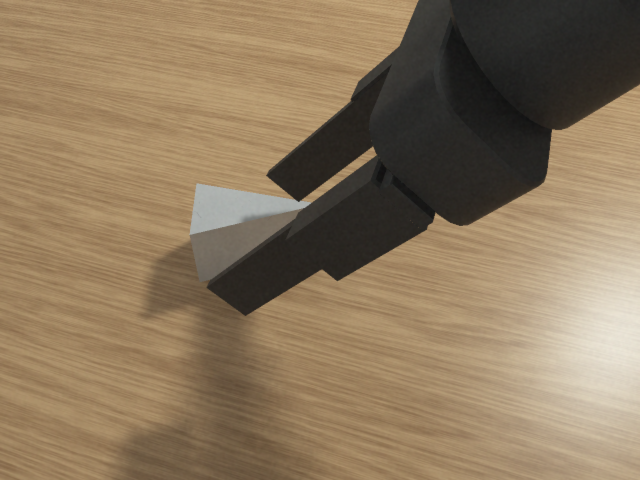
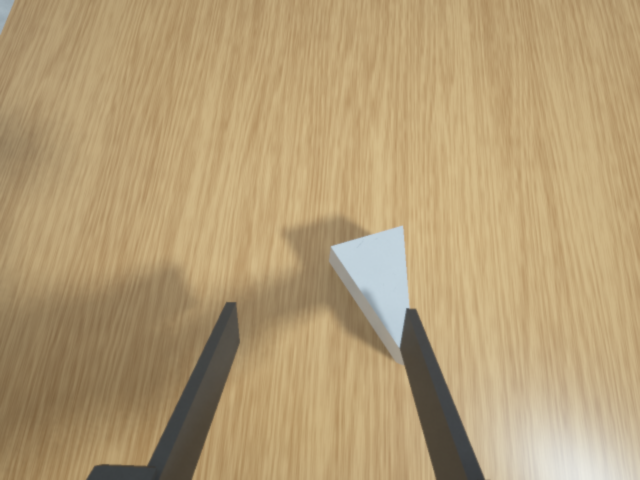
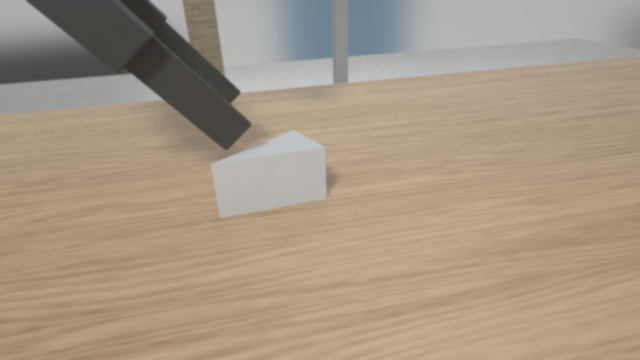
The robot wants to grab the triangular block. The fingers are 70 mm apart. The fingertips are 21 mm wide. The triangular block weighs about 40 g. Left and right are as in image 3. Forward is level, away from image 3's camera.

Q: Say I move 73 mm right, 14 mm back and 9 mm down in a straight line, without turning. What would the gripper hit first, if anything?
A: Nothing
